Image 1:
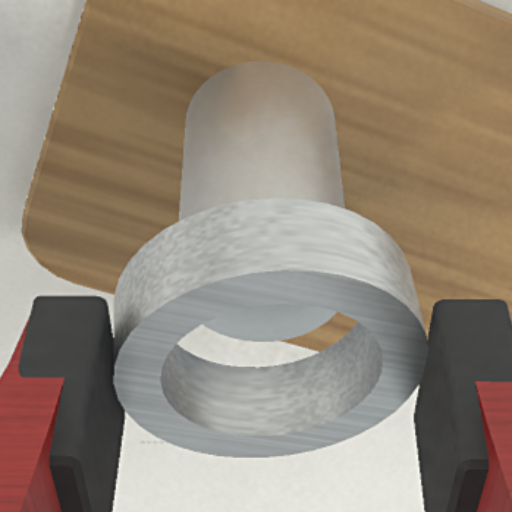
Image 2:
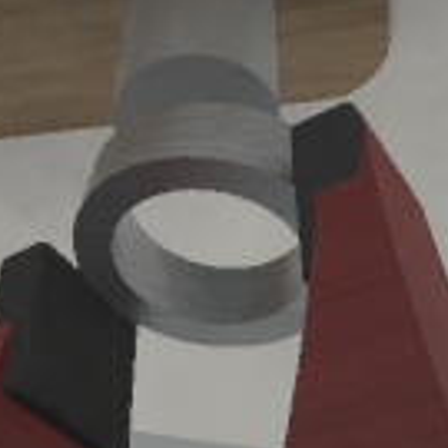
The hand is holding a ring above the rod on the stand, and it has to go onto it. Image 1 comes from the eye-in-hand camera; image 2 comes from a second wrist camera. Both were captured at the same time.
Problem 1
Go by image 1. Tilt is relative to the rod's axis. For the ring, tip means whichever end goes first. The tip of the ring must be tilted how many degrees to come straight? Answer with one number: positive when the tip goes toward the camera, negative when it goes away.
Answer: -6.2°
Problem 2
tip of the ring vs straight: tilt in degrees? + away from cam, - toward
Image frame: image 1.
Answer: -6.2°
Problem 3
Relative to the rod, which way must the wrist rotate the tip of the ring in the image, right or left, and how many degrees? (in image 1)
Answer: Right, 4.4 degrees
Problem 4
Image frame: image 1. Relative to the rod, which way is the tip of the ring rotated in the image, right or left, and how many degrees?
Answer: Left, 4.4 degrees
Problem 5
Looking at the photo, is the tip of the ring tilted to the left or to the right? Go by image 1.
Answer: To the left.
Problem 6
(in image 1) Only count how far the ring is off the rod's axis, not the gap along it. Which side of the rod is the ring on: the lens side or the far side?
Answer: the lens side
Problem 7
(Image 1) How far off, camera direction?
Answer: 4.8 mm too close to the camera.
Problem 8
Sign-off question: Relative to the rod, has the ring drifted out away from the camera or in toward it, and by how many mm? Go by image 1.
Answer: In toward the camera, 4.8 mm
